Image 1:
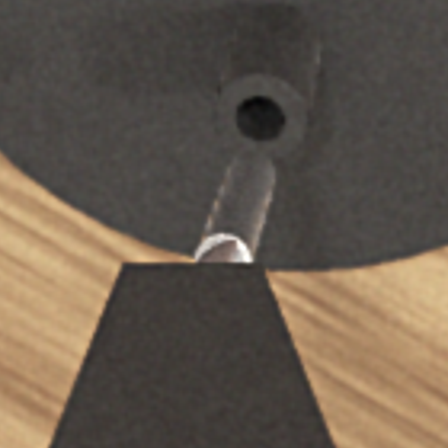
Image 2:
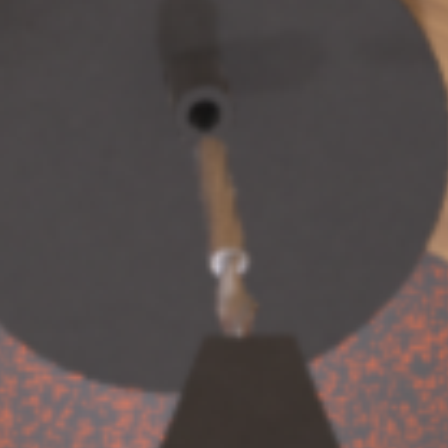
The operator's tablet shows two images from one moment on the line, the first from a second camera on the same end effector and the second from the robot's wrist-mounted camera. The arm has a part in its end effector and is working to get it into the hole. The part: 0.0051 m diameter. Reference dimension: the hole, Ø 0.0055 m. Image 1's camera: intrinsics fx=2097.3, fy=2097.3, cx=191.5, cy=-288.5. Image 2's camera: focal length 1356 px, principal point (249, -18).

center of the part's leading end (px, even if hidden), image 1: (251, 174)
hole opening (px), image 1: (259, 119)
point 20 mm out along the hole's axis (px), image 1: (239, 208)
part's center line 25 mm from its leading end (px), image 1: (226, 250)
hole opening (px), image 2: (204, 115)
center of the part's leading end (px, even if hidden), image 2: (210, 149)
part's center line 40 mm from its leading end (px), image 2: (239, 320)
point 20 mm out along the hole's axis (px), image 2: (218, 162)
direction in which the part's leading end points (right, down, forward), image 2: [-0.12, -0.46, 0.88]
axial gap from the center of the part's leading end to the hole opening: 14 mm
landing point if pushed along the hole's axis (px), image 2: (201, 118)
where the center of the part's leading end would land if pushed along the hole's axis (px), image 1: (264, 116)
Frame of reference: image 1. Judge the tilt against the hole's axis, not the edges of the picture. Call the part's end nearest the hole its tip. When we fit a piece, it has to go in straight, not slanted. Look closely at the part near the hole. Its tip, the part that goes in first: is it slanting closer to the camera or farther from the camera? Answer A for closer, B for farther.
B
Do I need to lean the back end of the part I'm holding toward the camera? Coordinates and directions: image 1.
No.
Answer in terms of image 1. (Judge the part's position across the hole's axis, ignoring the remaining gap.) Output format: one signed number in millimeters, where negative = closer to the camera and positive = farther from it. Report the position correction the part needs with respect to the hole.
1
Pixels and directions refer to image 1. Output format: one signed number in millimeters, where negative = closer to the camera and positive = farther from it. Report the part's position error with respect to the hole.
-1
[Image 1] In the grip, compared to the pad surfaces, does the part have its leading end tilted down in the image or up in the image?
down
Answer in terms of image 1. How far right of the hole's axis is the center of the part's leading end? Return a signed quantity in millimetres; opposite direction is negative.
0
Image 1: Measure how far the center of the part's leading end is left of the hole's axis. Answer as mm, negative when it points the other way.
0
